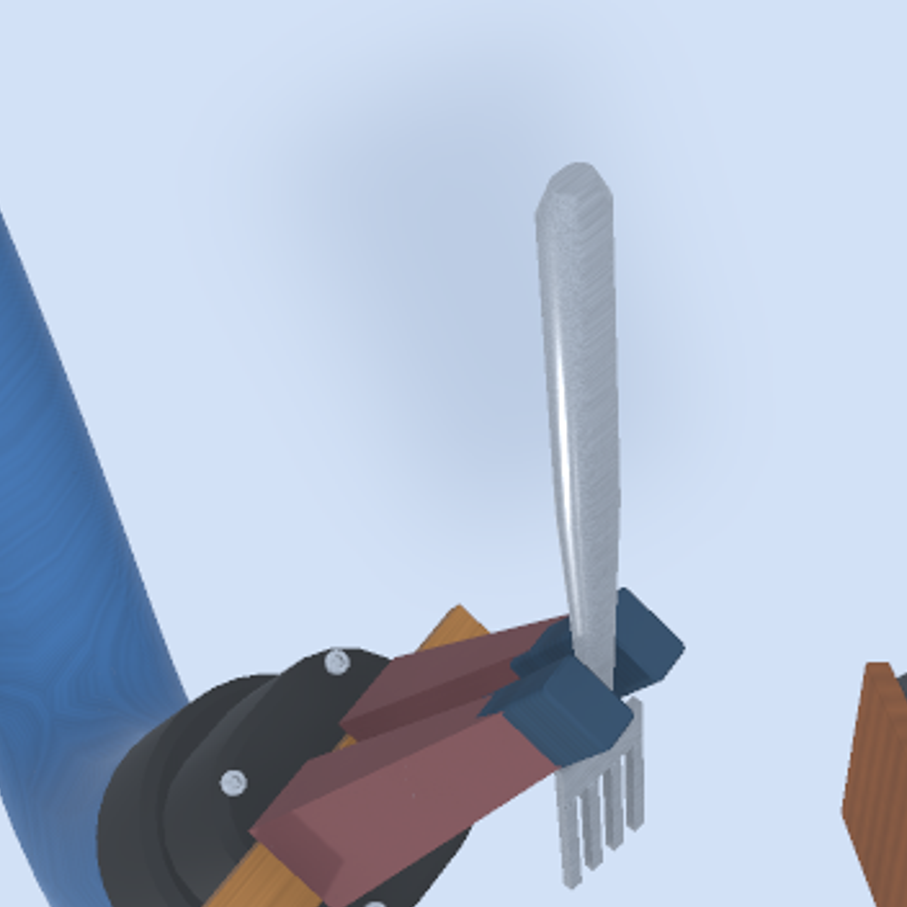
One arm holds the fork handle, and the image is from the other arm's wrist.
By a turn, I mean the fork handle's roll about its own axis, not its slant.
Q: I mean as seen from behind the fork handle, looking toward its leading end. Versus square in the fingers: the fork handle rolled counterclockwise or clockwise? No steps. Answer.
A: counterclockwise
